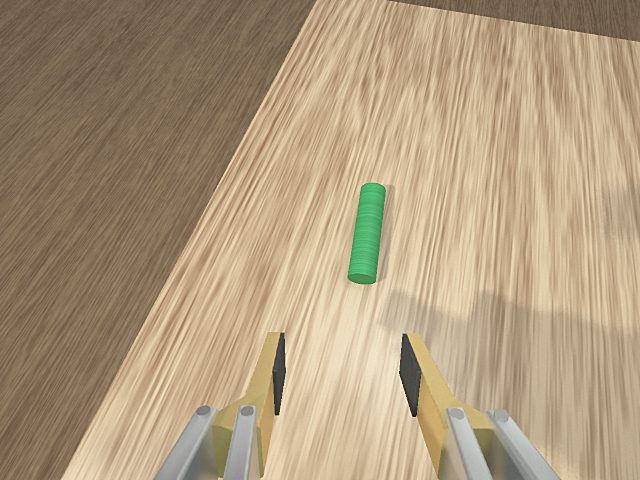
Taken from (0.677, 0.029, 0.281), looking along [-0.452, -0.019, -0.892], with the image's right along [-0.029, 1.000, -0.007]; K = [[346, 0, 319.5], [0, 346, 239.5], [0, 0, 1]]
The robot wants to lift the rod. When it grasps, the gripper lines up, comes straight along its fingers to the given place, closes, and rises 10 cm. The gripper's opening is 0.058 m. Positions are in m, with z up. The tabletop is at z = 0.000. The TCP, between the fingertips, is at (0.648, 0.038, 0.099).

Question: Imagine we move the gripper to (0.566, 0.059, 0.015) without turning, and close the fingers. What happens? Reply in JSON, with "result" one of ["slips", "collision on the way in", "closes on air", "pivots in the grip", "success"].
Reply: {"result": "success"}
